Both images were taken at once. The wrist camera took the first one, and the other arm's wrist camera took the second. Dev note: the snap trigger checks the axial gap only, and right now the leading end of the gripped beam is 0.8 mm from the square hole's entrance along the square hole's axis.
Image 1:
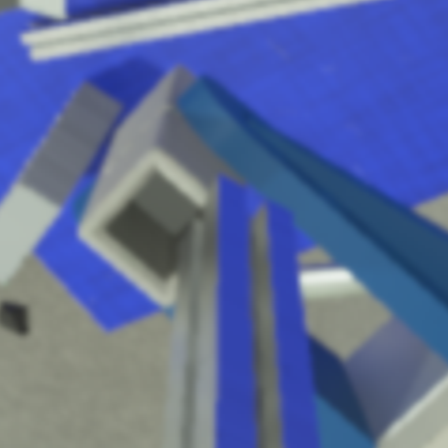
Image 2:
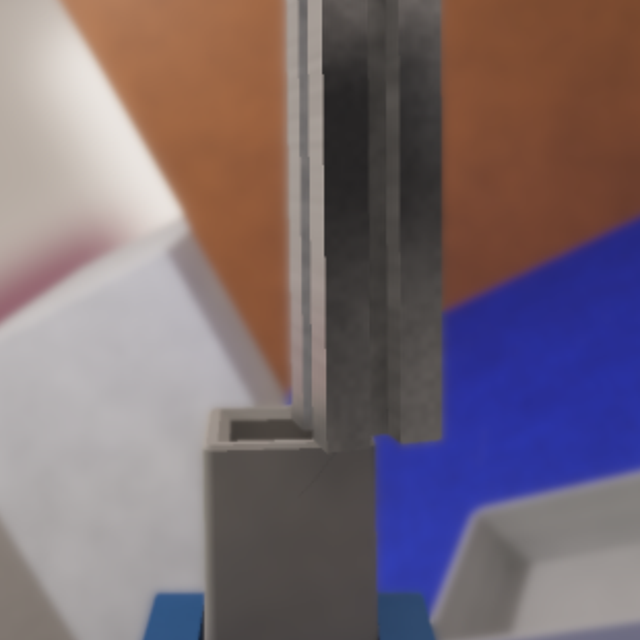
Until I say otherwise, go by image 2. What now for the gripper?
Tilt the gripped beam's rear end 2 degrees away from the camera, pivoting on its tip. Roll it 13 degrees clockwise, as seen from its rear end. Move the gripped beam 7 mm left and 6 mm away from the camera. Then push it straight in.
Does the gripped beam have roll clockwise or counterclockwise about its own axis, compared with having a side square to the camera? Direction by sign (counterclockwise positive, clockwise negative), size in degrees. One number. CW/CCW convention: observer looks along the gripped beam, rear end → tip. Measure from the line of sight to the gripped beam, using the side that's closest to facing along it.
21
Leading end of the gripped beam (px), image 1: [235, 227]
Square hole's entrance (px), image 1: [161, 229]
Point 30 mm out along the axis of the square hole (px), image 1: [141, 316]
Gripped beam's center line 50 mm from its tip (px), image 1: [238, 406]
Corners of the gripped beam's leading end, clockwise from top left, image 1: [219, 173], [292, 211], [252, 280], [179, 243]
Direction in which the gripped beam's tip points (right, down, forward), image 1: [0.00, -0.28, 0.96]
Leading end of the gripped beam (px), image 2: [363, 429]
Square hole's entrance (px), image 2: [285, 422]
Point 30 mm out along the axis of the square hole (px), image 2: [280, 95]
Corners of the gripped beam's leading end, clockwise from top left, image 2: [291, 419], [395, 409], [442, 440], [326, 453]
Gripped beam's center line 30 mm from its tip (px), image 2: [360, 75]
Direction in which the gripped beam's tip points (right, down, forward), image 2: [0.01, 1.00, 0.07]
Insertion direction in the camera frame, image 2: [0.01, 1.00, 0.03]
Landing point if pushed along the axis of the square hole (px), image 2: [363, 438]
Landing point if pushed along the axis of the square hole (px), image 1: [236, 225]
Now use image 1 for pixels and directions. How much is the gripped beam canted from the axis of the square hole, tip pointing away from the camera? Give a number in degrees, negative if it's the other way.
-1
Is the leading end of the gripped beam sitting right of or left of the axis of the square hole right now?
Right
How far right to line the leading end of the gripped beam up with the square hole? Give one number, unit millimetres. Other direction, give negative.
-9
